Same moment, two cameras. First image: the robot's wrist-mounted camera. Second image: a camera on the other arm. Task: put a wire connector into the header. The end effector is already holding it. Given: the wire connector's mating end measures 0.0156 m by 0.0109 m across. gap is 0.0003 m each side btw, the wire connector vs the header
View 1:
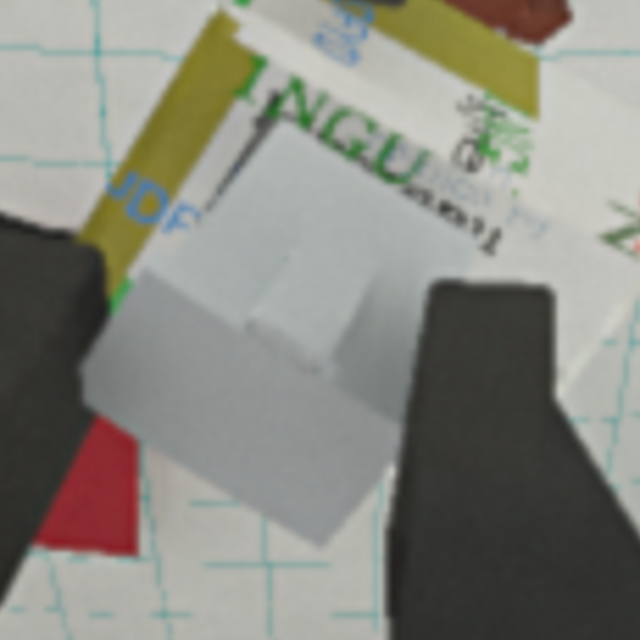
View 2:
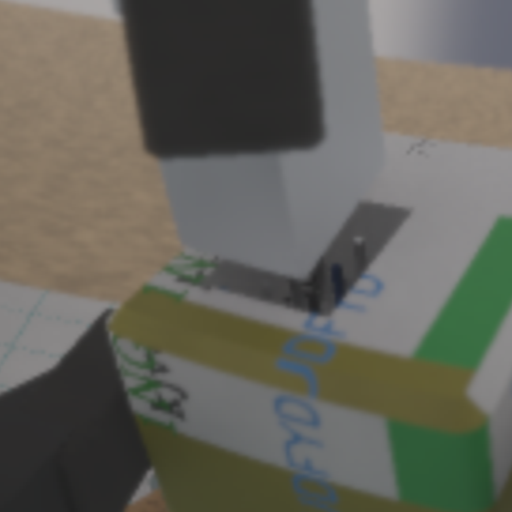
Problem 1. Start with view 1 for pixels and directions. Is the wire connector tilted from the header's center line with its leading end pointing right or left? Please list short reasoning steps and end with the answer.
Leading end at (344, 233)
20 mm back along its center line: (252, 387)
If it were straight, that would be at (295, 400)
The difference has a component of 45.7 px left
At about 17.82 px/mm, that's 45.7 / 17.82 = 2.6 mm
Its back end leans asin(2.6 / 20) = 7° that way, so its leading end points right
Answer: Right
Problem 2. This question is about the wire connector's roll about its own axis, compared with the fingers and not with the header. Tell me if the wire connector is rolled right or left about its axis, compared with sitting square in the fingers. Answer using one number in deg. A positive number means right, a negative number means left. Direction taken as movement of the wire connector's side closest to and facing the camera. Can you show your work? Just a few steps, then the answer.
Across its leading end, its midline runs from (248, 171) to (441, 291)
Square in the fingers, that would run from (237, 216) to (456, 247)
So it's rolled about 29° right
Answer: 29
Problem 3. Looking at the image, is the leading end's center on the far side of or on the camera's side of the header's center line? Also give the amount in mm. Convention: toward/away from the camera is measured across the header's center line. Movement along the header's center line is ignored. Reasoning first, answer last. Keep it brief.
View 1: leading end at (344, 233), header at (328, 227)
View 2: leading end at (288, 206), header at (310, 246)
Let g be the gap along the axis, d the offset away from view 1's camera, and s the offset to the right in view 1
s ≈ 1.2 mm
In view 1 it looks 0.0 mm out along the axis: 0.52 g + 0.85 d - 0.01 s = 0.0
In view 2 it looks 3.5 mm out along the axis: 0.84 g - 0.17 d + 0.52 s = 3.5
Solving: g = 3.0 mm, d = -1.9 mm
Answer: 1.9 mm to the camera's side
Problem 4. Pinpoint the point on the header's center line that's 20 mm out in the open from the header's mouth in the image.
(277, 387)
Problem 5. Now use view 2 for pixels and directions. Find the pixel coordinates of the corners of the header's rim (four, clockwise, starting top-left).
(197, 283), (296, 188), (414, 209), (328, 318)
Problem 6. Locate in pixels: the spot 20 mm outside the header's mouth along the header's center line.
(280, 18)
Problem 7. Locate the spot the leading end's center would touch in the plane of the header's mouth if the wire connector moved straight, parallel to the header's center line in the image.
(292, 237)
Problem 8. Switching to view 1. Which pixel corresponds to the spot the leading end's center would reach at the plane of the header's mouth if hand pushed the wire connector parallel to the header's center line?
(350, 212)
